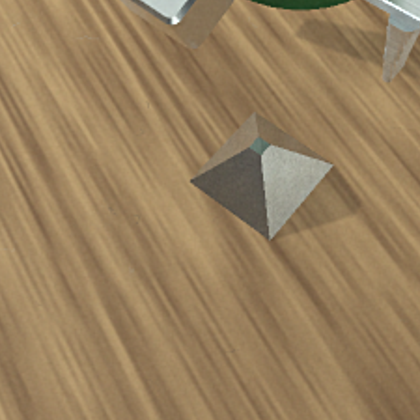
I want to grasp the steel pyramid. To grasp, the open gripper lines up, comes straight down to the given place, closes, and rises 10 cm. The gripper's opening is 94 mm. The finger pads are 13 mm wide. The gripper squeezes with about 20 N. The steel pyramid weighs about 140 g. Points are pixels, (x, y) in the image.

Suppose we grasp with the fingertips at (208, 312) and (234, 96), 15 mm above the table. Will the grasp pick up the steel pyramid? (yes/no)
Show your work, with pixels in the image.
Way in: clear.
The fingers overlap it by 5 mm from their tips.
They only catch its edge, so the first finger pushes it aside.
Answer: no
